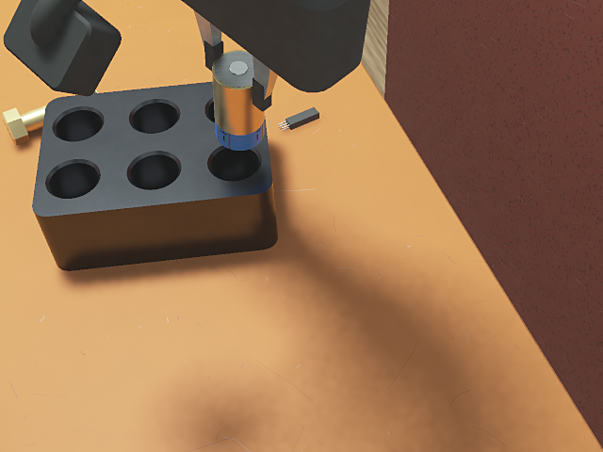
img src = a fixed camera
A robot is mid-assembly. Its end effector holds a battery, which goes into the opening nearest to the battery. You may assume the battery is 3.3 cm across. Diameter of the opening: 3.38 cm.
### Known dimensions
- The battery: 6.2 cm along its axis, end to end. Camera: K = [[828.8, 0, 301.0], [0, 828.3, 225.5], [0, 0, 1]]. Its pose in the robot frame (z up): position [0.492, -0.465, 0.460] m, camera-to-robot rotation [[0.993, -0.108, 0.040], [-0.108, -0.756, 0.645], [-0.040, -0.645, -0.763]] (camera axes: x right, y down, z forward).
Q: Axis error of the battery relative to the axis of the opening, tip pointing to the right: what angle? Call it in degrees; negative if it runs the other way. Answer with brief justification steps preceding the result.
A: Tip at (239, 131)
50 mm back along its center line: (238, 81)
If it were straight, that would be at (232, 73)
The difference has a component of 5.5 px to the right
At about 1.59 px/mm, that's 5.5 / 1.59 = 3.5 mm
Its top leans asin(3.5 / 50) = 4° that way, so its tip points to the left
Answer: -4

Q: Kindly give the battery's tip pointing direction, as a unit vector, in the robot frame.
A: [-0.07, 0.14, -0.99]

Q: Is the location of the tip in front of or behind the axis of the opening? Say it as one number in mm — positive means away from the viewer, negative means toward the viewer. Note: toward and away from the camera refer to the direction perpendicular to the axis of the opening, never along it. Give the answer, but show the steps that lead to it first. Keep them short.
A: Tip at (239, 131), opening at (234, 161)
Gap along the axis ≈ 22.5 mm
Pushed straight in, it lands at (243, 155)
Its miss has a component of 4.9 px away from the viewer
Scale that way ≈ 1.01 px/mm
Offset = 4.9 / 1.01 = 4.9 mm
Answer: +4.9

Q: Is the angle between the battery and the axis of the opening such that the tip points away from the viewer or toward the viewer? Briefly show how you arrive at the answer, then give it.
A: If it were straight, the battery would be seen about 47° from end-on
It's seen about 39° from end-on
Its top leans 47 - 39 = 8° toward the viewer, so its tip points away from the viewer
Answer: Away

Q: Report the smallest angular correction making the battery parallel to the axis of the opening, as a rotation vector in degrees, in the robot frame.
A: [-8, -4, 0]

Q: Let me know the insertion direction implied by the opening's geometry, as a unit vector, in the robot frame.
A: [0.00, 0.00, -1.00]
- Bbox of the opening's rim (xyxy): [210, 144, 258, 179]
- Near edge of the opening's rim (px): (236, 178)
